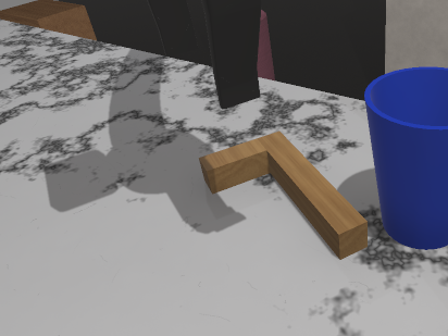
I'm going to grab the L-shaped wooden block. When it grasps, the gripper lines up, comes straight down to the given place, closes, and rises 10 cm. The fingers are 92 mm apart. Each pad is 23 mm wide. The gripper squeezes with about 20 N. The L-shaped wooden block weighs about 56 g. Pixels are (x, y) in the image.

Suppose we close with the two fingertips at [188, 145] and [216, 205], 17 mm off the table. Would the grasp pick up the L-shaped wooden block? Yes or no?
Yes
